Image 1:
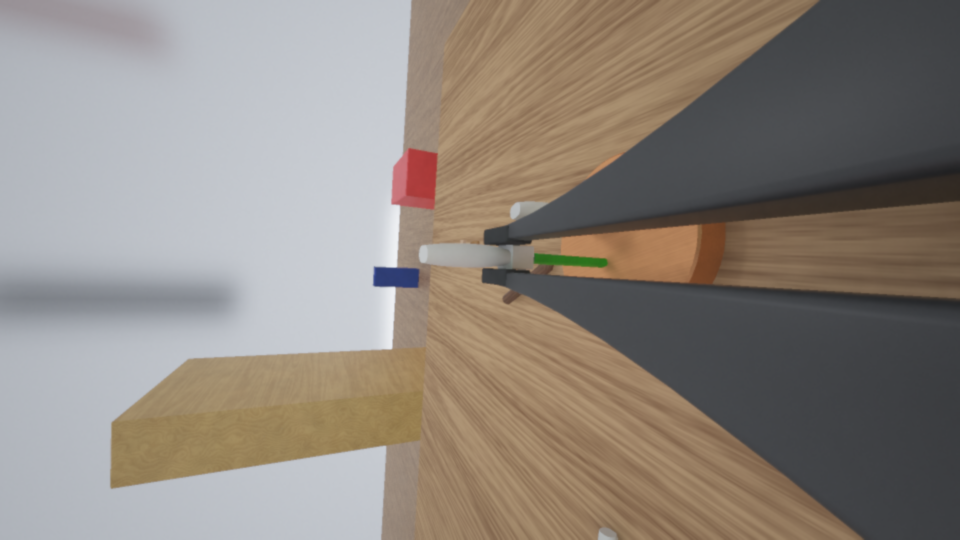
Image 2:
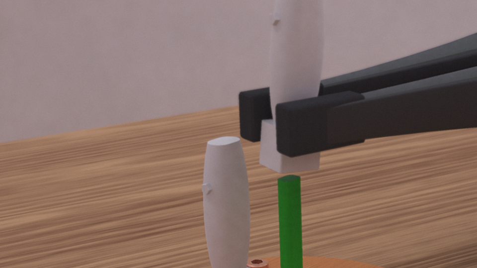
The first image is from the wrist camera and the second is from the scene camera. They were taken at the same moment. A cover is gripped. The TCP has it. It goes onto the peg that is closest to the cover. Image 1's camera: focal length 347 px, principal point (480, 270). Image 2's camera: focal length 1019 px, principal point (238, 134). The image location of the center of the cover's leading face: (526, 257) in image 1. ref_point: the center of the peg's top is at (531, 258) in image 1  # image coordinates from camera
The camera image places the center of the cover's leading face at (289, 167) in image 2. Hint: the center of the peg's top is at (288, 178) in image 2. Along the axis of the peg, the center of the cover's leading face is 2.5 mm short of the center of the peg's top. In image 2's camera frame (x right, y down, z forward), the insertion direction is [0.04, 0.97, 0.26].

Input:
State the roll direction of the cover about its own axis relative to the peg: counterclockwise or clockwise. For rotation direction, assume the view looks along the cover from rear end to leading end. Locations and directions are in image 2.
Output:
Clockwise
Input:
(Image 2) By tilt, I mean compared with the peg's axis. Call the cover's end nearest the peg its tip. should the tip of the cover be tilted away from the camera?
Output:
yes
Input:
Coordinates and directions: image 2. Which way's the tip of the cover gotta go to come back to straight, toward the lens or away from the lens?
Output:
Away
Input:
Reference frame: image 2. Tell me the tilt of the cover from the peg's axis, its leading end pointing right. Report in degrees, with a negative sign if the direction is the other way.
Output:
-5
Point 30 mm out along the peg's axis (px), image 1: (462, 253)
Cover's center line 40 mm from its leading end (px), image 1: (432, 254)
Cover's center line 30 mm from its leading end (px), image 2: (298, 33)
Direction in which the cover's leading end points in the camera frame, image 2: [-0.05, 0.97, 0.23]
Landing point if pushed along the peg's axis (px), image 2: (289, 178)
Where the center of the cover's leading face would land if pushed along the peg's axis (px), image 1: (531, 258)
